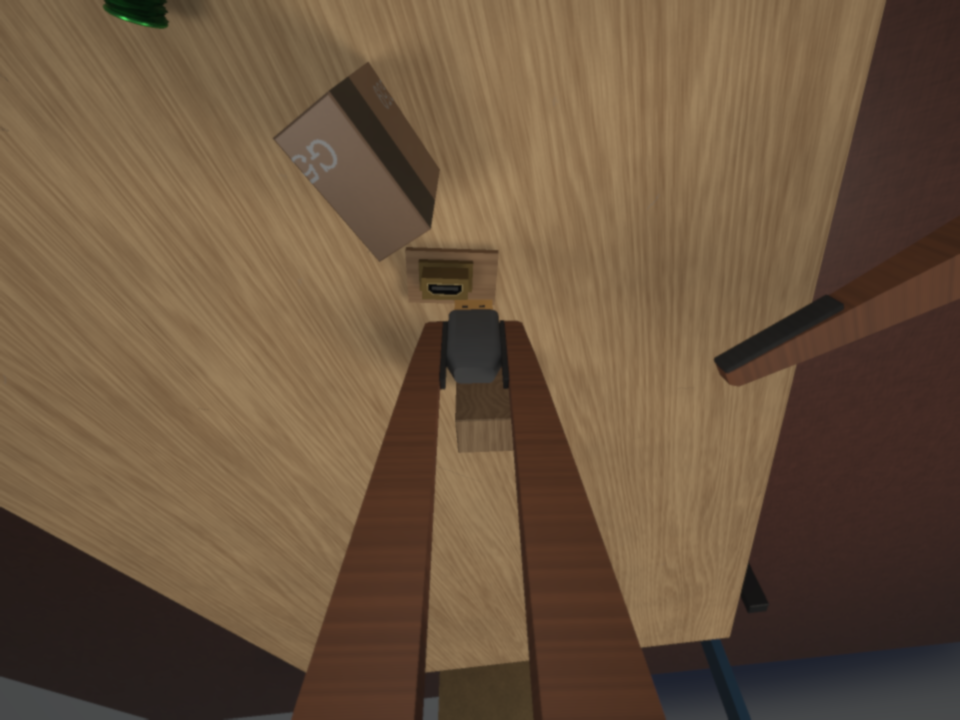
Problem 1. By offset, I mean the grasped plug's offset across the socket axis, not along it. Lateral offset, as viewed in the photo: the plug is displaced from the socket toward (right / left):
Right
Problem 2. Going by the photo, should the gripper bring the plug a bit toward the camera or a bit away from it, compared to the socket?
A bit away from the camera, 9.6 mm.
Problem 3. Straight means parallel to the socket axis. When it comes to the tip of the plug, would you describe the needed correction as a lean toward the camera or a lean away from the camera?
Away
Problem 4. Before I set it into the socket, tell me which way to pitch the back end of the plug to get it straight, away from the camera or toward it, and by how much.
Toward the camera by 5.6°
